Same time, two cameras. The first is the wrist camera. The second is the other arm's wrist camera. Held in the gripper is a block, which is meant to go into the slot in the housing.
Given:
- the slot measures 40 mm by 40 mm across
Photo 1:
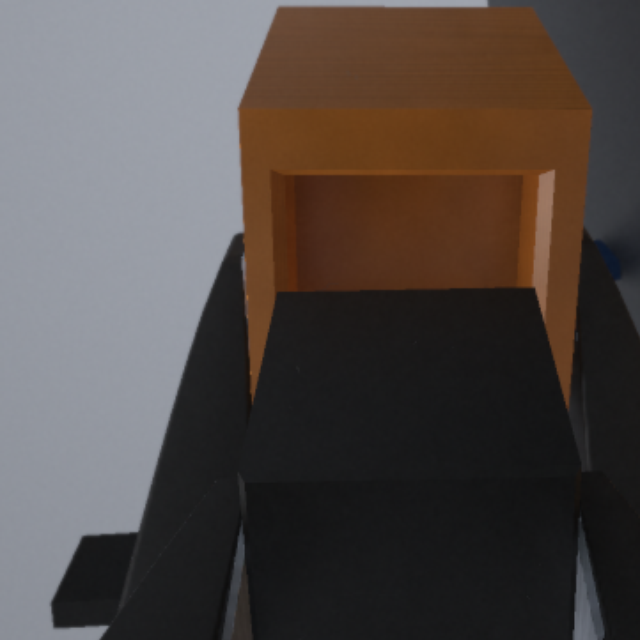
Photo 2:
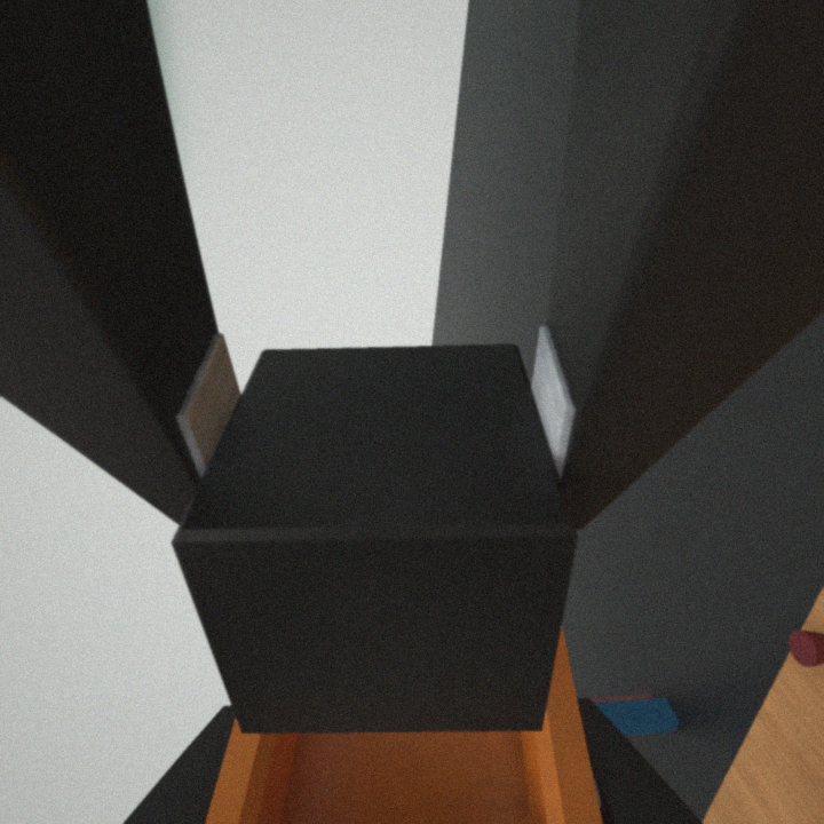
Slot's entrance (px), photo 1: (411, 292)
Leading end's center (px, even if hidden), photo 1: (408, 393)
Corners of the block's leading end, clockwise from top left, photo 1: (283, 293), (528, 288), (523, 486), (296, 490)
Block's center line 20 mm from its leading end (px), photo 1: (410, 509)
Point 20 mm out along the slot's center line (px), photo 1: (415, 375)
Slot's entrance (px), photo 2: (407, 687)
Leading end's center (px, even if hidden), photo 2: (395, 609)
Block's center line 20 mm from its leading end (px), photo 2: (388, 503)
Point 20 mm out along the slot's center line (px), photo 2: (404, 609)
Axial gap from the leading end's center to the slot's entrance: 22 mm
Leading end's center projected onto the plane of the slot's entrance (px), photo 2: (399, 696)
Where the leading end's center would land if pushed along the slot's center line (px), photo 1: (403, 300)
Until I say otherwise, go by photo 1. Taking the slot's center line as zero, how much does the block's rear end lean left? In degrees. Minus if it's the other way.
1
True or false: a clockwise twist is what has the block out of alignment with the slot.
False
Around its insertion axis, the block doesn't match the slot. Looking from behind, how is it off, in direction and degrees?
Counter-clockwise by 2°
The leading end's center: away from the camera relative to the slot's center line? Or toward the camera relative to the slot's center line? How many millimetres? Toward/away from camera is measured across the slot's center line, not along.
Away, 1 mm
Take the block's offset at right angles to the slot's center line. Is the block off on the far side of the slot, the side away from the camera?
Yes
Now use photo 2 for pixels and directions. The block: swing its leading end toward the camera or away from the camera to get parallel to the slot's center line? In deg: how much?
0°
